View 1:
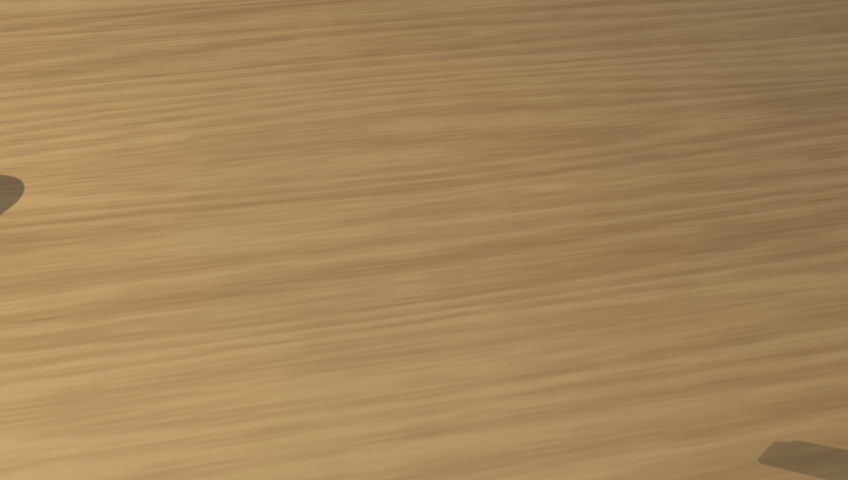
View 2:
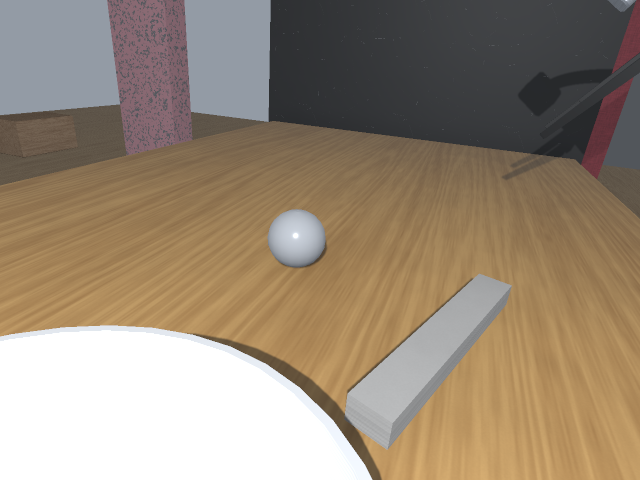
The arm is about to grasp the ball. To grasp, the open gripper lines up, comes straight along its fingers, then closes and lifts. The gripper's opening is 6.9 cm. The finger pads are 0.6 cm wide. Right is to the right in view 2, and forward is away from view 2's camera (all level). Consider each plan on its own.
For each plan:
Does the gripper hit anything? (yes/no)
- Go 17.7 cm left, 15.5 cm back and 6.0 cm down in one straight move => no
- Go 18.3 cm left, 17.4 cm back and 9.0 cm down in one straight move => yes
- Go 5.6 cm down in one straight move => no
